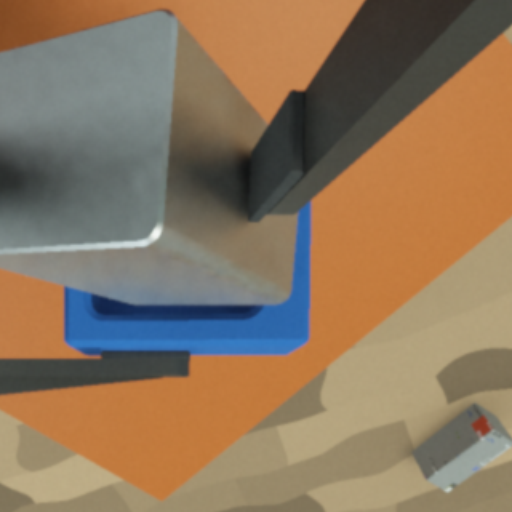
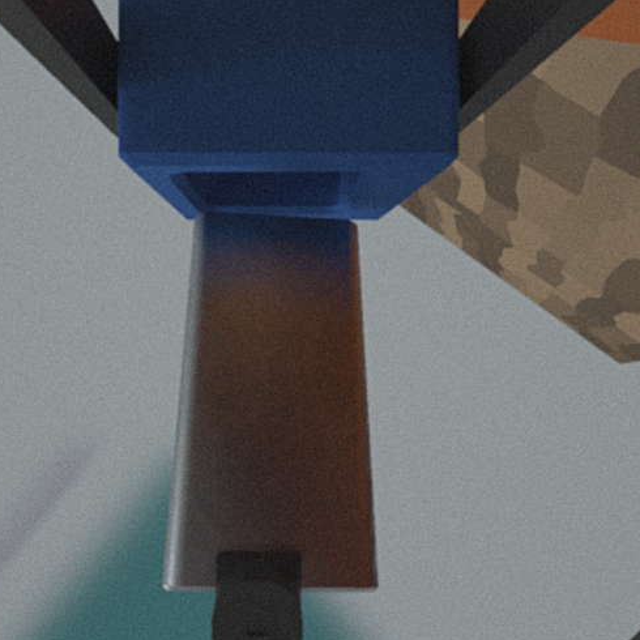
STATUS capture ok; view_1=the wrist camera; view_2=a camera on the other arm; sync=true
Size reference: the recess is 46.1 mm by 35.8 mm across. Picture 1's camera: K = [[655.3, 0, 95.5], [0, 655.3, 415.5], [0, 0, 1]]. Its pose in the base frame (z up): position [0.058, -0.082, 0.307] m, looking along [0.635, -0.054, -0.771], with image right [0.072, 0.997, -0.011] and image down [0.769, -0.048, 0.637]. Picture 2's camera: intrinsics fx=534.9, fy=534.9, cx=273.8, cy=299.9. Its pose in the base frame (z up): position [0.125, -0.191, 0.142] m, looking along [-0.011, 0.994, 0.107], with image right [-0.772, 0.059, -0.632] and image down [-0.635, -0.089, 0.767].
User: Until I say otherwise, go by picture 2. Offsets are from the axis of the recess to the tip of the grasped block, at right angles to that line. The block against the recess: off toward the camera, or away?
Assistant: away
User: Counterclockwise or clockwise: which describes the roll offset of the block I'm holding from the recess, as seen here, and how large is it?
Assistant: Clockwise, 4.2°.
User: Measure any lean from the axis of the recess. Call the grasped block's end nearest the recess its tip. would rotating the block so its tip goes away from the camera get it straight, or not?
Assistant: no
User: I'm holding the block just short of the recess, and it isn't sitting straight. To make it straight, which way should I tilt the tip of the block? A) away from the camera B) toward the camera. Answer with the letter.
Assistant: B
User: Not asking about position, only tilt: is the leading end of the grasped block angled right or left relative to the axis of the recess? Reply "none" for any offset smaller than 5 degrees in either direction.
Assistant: none
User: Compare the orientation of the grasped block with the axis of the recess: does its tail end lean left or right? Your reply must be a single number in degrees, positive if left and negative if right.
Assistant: 0.9
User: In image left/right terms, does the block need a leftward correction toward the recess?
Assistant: No
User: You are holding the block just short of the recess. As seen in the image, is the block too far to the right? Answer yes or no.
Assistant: No
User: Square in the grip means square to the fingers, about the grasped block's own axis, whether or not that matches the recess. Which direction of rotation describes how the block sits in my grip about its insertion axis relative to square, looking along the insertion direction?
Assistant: Clockwise
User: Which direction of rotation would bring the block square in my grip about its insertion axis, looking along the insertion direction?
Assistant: Counterclockwise
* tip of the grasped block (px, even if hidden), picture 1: (207, 236)
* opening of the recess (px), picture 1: (173, 248)
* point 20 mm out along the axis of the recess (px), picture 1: (171, 228)
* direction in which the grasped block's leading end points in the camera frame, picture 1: [0.53, -0.01, 0.85]
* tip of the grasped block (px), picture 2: (270, 264)
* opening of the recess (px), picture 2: (273, 197)
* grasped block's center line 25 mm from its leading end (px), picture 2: (268, 362)
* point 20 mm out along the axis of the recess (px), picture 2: (273, 285)
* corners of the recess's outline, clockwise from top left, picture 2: (176, 174), (369, 174), (339, 213), (207, 213)
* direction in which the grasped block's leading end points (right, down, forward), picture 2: [0.01, -0.91, 0.41]
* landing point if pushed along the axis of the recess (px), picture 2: (270, 204)
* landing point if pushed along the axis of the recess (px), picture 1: (206, 250)
